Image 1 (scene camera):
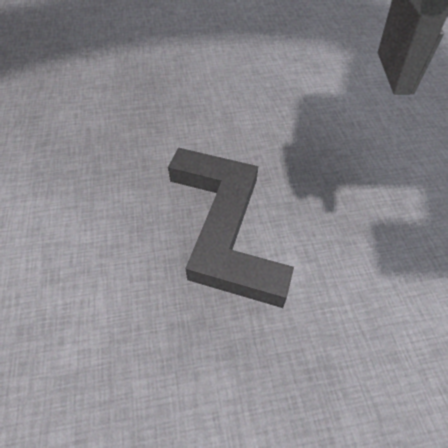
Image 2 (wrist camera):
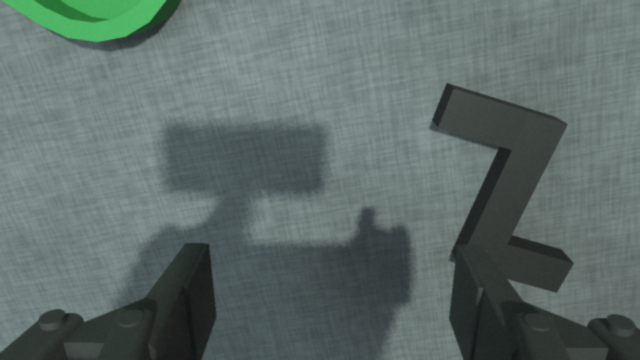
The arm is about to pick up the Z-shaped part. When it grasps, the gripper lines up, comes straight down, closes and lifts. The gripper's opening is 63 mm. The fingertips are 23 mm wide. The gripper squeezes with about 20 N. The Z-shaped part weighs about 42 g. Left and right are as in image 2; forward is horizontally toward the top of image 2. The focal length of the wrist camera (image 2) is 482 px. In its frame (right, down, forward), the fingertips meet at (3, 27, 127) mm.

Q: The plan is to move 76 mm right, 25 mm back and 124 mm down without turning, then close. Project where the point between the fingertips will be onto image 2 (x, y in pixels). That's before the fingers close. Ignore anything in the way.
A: (478, 188)

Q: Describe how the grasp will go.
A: It's held firmly, and lifts cleanly.

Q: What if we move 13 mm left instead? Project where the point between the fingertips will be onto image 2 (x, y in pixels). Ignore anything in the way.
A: (283, 281)

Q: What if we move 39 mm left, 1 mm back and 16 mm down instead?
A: (201, 252)
